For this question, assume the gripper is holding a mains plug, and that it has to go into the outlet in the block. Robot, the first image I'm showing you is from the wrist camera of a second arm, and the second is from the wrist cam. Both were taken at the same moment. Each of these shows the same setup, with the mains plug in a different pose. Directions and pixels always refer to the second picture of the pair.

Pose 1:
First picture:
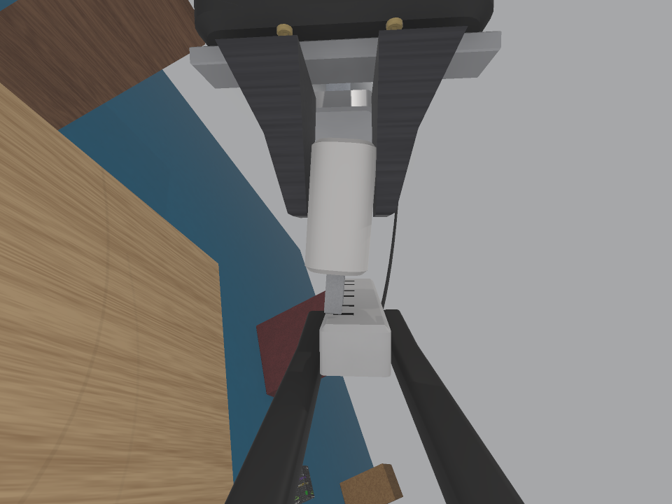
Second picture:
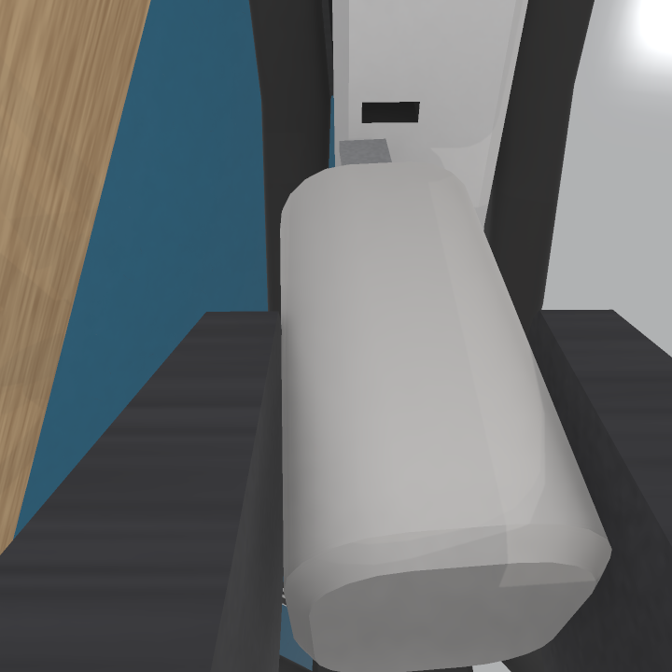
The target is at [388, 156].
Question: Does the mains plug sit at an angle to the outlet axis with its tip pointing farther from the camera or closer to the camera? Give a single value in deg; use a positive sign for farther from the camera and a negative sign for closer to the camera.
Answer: -3
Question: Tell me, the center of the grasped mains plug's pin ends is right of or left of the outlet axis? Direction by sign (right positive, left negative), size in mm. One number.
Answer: -4.1
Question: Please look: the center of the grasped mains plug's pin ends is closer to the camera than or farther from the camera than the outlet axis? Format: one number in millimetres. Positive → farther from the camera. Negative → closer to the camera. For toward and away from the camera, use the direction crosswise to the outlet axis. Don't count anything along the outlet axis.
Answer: 3.2
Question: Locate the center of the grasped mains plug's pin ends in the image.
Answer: [361, 184]
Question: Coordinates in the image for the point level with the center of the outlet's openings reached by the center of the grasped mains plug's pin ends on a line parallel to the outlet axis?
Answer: [361, 179]

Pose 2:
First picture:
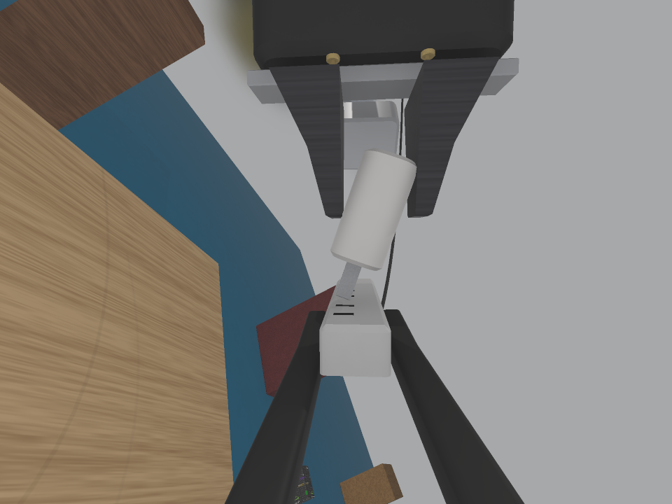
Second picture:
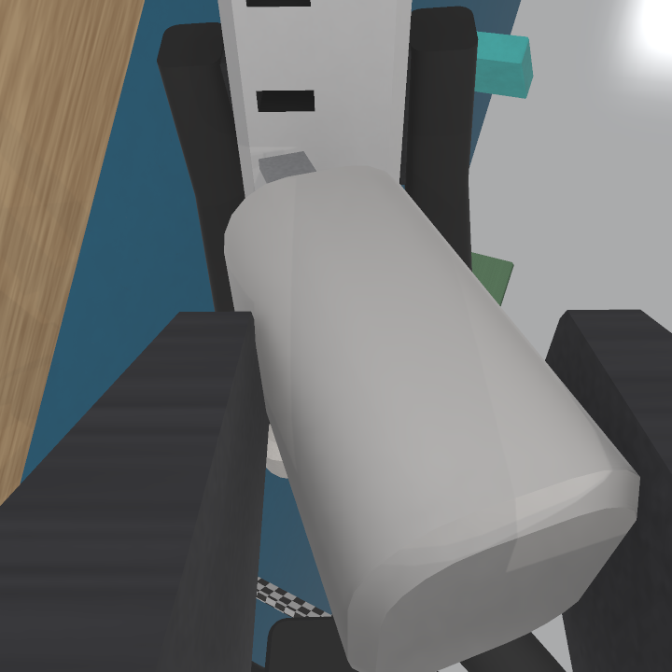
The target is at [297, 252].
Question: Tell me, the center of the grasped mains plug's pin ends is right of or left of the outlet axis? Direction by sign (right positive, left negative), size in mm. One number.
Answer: -2.8
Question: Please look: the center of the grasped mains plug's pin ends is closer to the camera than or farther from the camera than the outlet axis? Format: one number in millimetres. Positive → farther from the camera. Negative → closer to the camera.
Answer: -11.6
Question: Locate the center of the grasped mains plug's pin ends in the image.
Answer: [284, 199]
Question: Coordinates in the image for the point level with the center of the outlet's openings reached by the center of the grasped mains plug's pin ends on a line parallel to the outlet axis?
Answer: [286, 187]

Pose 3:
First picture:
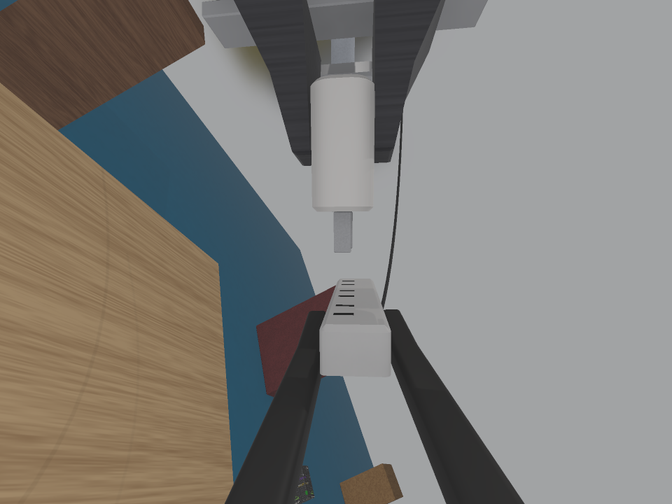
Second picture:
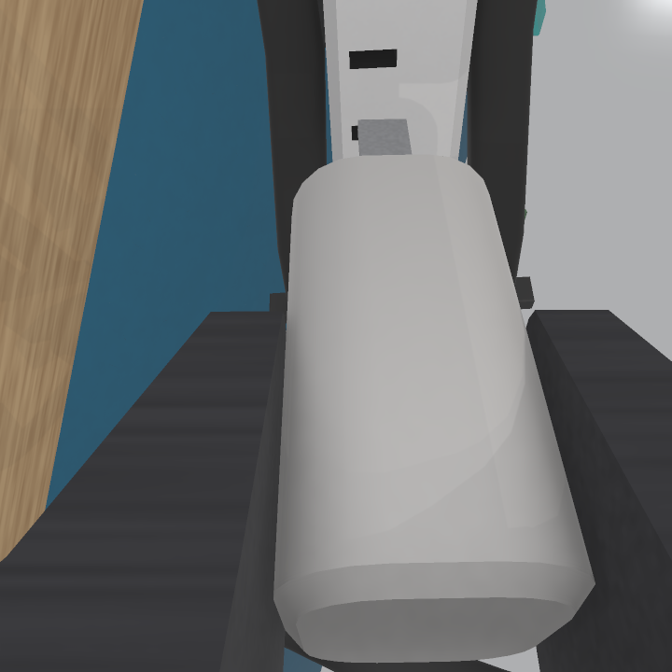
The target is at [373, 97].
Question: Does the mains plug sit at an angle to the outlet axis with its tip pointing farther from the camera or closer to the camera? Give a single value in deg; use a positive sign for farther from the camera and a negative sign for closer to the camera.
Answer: -4
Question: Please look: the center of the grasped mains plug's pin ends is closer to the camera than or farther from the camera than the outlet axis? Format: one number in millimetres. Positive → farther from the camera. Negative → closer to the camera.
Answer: -1.9
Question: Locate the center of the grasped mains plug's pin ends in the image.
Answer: [379, 163]
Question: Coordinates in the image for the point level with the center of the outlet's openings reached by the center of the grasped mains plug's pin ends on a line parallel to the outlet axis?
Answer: [372, 86]

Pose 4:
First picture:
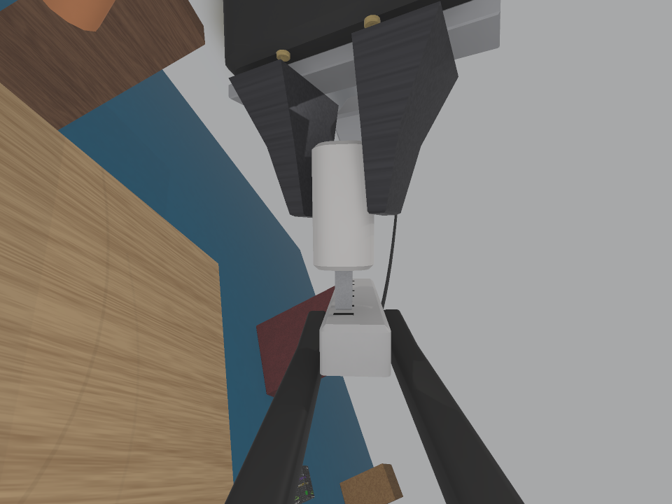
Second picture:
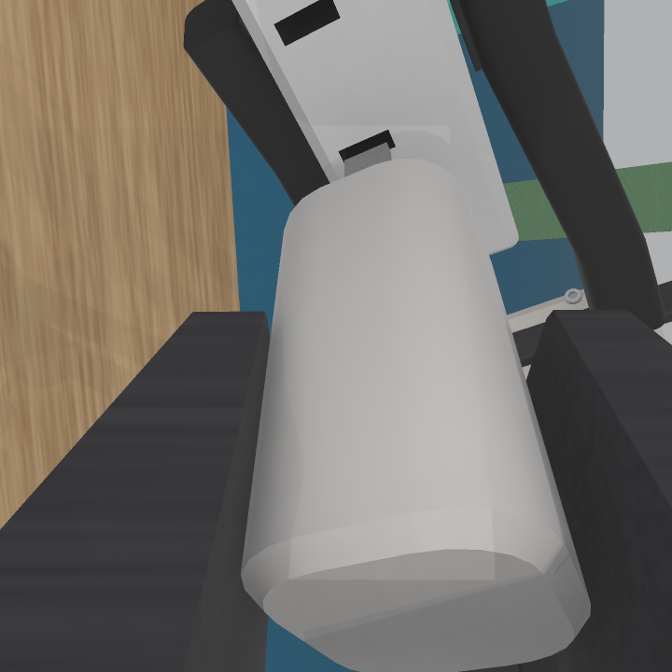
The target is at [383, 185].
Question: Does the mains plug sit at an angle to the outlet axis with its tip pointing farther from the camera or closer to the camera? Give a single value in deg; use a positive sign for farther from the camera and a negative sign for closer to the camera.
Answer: 0
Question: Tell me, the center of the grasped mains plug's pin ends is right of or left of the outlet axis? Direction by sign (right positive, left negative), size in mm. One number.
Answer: 0.0
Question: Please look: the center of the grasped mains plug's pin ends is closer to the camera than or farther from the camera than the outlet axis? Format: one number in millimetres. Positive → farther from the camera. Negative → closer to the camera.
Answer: 0.0
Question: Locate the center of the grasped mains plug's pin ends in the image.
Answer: [384, 191]
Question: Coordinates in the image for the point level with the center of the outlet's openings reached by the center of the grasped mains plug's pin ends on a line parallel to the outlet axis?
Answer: [384, 185]

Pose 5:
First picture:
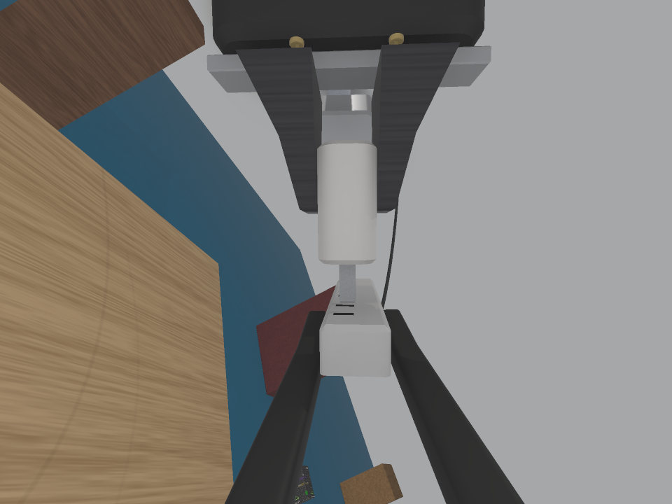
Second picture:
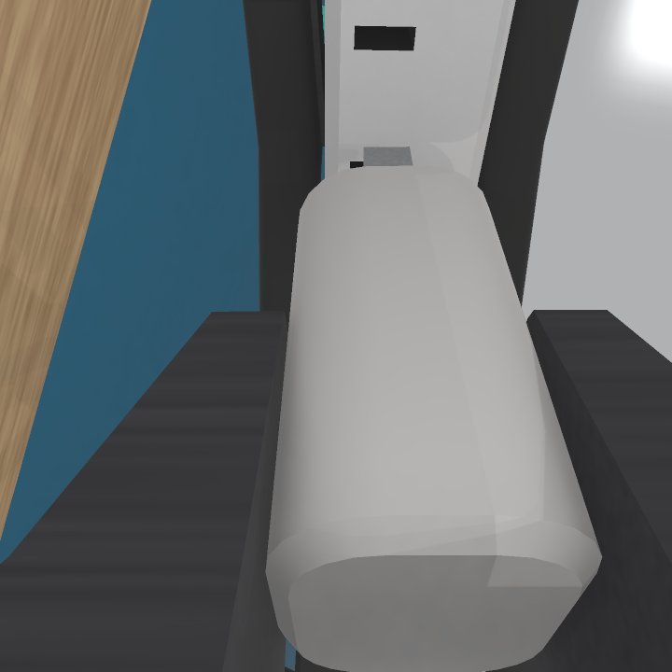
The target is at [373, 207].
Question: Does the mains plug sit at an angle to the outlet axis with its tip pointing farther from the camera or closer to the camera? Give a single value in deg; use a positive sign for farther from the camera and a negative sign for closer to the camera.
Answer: 0
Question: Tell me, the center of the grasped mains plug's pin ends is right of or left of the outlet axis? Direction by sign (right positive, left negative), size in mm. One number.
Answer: 1.8
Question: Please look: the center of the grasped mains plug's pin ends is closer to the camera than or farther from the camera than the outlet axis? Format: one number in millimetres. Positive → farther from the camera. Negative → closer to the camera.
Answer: -4.7
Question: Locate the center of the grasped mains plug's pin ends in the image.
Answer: [384, 191]
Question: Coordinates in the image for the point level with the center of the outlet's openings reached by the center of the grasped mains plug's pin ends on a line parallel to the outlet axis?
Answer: [383, 179]
